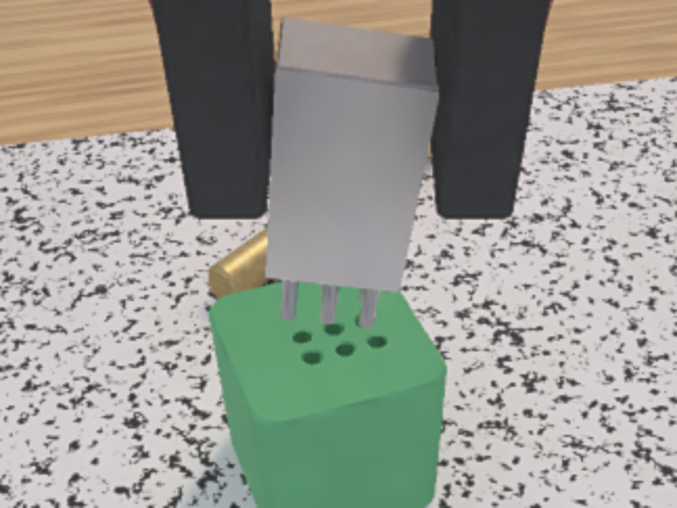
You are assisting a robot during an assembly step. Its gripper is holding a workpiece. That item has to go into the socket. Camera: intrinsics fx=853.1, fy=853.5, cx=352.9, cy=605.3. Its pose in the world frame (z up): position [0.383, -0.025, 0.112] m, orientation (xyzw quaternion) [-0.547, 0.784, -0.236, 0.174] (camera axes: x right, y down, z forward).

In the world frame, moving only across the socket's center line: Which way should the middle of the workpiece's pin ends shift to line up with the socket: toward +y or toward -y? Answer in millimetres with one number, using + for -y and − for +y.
+5
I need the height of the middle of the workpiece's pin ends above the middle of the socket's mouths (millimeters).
14 mm
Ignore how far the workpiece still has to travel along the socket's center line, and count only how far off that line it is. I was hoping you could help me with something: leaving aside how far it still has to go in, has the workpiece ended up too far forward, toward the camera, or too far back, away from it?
forward
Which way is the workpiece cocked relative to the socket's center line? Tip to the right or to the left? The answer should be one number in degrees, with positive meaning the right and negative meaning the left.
-8
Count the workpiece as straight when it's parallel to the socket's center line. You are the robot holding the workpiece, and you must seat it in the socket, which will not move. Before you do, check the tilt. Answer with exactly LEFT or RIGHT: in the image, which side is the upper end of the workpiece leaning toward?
RIGHT
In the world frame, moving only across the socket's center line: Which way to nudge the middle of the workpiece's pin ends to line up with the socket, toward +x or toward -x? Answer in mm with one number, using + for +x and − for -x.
+10
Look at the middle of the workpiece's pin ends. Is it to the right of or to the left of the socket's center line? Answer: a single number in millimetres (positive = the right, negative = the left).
-1
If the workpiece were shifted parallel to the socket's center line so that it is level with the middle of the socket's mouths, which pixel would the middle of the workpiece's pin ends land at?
(331, 388)
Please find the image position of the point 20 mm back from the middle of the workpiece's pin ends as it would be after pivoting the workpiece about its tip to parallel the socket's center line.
(320, 154)
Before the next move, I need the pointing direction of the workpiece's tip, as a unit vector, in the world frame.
[0.05, 0.13, -0.99]
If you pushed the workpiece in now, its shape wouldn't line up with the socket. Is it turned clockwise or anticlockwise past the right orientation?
It's turned clockwise past it.
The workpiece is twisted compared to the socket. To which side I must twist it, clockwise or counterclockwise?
Counterclockwise
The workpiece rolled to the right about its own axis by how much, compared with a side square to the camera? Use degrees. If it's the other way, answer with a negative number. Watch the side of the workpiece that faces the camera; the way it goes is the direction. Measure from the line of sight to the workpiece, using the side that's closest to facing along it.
+3
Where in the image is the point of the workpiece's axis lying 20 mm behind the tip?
(346, 155)
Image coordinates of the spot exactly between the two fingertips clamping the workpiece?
(351, 150)
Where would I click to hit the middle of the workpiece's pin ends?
(327, 306)
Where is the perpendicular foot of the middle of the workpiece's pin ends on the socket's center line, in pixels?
(336, 256)
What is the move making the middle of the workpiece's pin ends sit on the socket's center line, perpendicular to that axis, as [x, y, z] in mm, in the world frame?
[10.0, -4.7, 0.0]
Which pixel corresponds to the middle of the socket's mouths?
(339, 338)
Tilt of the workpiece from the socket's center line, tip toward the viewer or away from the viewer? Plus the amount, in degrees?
0°
